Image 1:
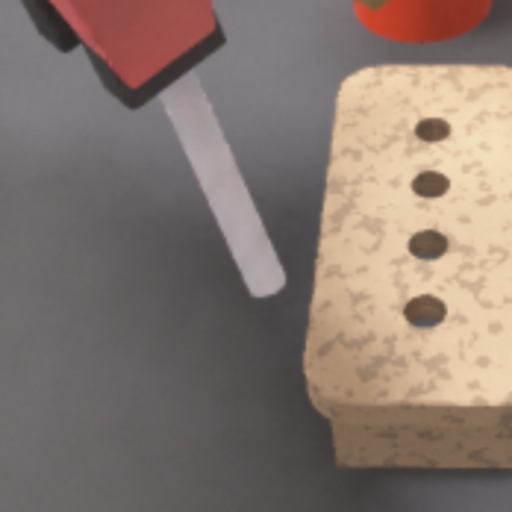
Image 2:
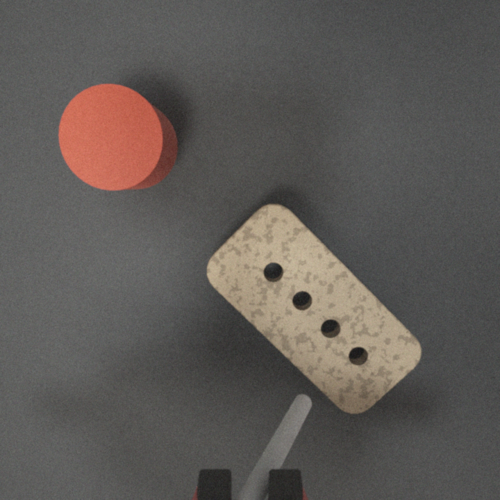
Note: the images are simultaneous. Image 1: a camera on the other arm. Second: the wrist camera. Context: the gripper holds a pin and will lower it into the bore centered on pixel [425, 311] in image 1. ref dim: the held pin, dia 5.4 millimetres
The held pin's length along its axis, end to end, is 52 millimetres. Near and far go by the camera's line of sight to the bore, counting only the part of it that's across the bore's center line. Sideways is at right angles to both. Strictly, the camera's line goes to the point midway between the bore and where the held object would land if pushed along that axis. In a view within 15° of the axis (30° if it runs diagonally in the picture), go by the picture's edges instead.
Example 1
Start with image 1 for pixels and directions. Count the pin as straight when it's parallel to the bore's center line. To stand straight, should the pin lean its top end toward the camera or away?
toward
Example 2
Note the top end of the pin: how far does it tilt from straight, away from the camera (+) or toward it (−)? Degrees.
17°
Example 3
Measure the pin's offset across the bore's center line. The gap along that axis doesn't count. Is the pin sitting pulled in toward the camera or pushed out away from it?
Pushed out away from the camera, 6 mm.
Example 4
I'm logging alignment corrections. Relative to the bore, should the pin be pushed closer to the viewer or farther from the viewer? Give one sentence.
It should be pushed closer to the viewer.
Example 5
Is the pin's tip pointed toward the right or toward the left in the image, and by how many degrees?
Toward the right, 14°
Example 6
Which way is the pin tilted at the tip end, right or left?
Right
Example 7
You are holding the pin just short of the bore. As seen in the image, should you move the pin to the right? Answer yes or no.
Yes
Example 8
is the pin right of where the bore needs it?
no
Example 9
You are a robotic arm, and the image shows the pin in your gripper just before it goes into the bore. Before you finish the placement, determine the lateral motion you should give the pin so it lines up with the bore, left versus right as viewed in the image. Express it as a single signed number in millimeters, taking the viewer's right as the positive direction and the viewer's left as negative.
+21 mm
